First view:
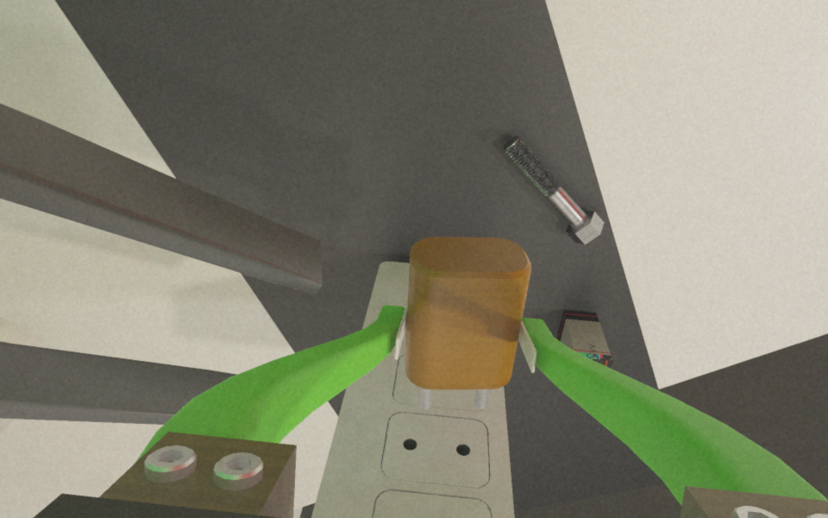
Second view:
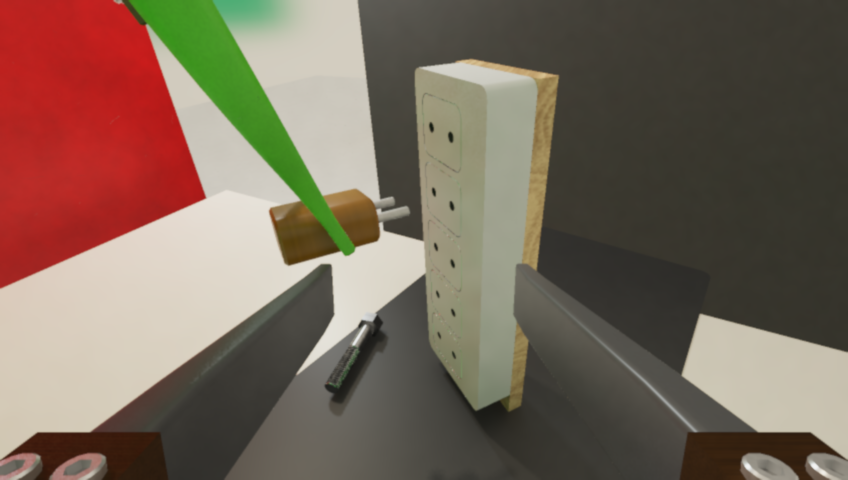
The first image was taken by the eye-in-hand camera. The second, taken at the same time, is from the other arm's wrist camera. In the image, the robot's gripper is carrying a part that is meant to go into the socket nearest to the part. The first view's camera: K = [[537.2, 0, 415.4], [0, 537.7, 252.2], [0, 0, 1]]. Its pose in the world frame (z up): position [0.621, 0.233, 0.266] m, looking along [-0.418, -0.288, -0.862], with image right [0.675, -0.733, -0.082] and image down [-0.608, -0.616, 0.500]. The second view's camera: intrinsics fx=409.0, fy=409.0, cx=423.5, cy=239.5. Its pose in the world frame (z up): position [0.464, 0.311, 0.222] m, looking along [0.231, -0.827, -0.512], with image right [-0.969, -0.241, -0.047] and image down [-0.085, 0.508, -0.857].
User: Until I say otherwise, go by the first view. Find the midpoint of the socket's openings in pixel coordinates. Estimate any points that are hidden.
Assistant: (436, 447)

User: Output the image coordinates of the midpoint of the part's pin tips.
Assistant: (452, 405)

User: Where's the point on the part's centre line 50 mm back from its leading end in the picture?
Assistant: (467, 281)

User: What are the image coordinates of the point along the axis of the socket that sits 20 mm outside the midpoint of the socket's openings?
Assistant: (440, 406)

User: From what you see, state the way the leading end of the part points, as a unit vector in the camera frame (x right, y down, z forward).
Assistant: [-0.05, 0.86, 0.51]

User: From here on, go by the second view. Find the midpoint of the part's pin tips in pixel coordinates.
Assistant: (400, 205)

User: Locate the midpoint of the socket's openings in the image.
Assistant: (442, 198)

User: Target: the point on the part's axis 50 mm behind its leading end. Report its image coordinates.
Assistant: (297, 231)

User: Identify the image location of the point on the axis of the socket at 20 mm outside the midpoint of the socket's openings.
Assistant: (405, 208)

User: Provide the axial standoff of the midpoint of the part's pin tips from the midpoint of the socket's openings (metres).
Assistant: 0.021 m

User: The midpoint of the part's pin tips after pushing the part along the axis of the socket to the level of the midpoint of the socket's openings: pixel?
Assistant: (438, 196)

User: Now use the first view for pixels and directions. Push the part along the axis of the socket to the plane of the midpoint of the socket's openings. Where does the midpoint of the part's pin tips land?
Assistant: (447, 448)

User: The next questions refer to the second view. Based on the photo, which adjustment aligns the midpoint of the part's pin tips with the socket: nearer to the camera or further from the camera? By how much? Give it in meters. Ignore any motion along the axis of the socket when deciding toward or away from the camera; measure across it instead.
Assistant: Nearer, 0.003 m

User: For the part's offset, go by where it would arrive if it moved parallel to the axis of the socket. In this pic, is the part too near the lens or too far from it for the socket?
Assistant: Too far

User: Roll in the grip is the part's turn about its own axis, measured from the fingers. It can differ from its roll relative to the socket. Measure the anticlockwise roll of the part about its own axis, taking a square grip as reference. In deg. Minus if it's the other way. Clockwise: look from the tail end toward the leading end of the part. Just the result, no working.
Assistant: 8

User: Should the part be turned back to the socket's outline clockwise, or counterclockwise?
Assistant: clockwise

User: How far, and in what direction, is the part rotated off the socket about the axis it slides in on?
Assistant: 8 degrees counterclockwise

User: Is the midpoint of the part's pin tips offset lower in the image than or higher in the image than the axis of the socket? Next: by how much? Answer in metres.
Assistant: Higher, 0.002 m

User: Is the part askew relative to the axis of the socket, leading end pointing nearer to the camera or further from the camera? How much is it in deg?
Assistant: 0°
